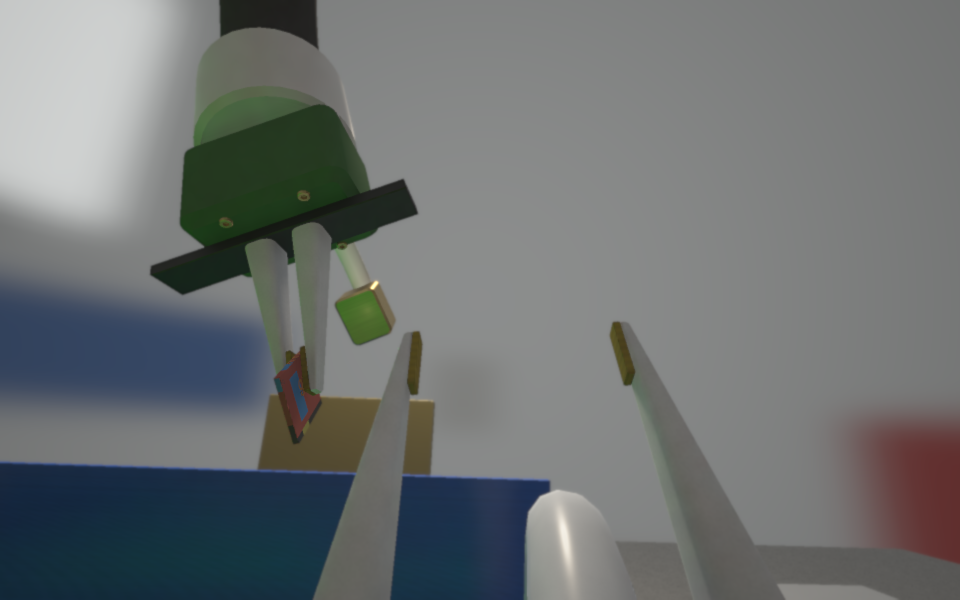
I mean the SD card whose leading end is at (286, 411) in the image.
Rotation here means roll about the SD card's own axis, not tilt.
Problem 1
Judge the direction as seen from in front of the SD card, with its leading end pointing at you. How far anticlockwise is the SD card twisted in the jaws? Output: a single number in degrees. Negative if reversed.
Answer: -8

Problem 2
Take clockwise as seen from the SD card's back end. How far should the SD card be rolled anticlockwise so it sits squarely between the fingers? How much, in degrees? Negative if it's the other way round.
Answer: -8
